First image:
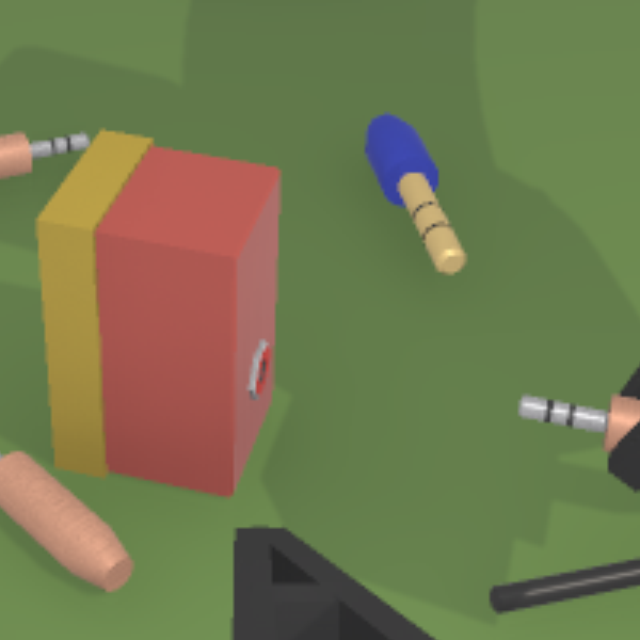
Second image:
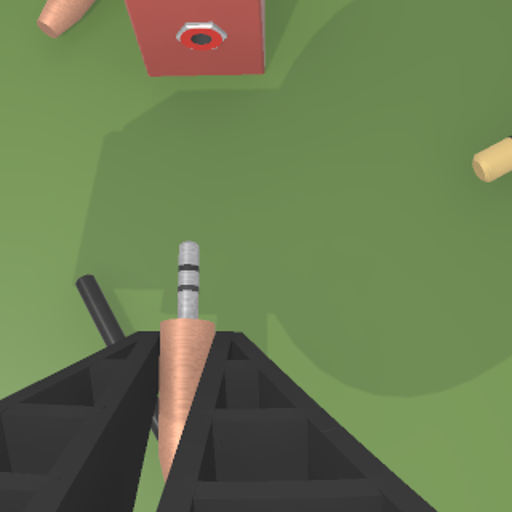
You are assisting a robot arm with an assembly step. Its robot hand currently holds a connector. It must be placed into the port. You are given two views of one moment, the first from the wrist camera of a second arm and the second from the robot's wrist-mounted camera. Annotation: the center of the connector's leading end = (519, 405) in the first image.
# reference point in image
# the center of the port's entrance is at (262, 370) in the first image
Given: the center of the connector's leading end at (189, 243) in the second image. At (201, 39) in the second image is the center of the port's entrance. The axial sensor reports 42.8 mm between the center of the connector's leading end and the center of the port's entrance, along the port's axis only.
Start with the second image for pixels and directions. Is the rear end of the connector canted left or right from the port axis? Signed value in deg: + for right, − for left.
0
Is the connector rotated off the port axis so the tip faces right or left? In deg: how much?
0°
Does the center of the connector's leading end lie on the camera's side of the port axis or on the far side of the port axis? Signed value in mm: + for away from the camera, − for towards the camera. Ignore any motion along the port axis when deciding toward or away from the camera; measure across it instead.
-3.7
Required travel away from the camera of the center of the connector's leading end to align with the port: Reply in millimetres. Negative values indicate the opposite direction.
+3.7
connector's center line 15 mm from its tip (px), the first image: (614, 423)
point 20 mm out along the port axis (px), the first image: (379, 394)
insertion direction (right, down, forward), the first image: [-0.97, -0.17, 0.19]
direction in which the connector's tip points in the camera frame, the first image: [-0.97, -0.17, 0.19]
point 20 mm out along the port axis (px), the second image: (197, 130)
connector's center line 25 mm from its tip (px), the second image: (187, 389)
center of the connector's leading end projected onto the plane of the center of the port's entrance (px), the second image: (198, 28)
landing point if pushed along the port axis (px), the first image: (263, 354)
